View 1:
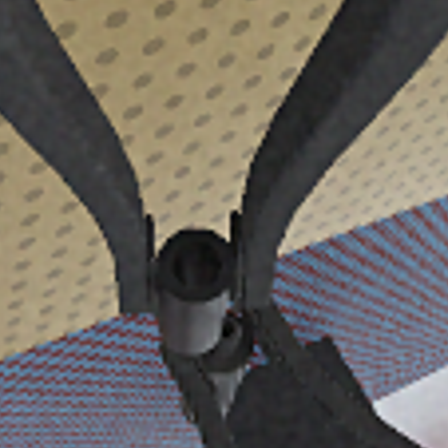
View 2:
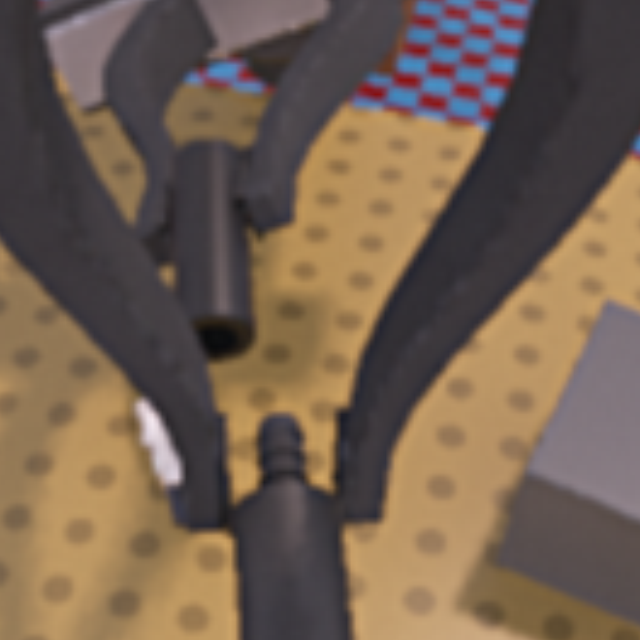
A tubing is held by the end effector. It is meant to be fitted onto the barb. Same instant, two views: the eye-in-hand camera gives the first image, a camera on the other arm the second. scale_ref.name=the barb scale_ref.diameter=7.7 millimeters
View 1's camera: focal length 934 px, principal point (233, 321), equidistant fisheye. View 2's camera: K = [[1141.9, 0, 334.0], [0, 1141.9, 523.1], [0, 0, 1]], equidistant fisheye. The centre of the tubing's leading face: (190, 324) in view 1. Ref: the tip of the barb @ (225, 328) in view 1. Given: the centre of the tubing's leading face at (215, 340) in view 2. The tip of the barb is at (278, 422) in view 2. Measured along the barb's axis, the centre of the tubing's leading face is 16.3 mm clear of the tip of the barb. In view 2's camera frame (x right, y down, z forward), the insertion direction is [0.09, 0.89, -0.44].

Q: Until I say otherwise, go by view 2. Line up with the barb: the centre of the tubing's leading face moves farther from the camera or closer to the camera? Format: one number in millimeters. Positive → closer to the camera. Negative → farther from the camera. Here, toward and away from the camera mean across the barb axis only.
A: +1
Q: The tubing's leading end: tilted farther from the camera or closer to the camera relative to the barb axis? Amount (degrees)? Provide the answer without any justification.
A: 1 degree closer
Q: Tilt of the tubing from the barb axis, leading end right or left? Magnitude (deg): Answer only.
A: 0 degrees
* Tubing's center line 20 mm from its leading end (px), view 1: (193, 297)
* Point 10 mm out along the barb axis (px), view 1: (228, 317)
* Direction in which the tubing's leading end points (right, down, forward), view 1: [-0.07, 0.25, 0.96]
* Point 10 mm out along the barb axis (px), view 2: (274, 366)
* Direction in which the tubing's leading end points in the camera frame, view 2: [0.09, 0.89, -0.45]
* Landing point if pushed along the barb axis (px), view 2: (219, 429)
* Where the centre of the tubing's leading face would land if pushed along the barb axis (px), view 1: (188, 342)
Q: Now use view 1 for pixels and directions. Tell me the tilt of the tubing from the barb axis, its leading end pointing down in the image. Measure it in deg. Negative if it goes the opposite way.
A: +1
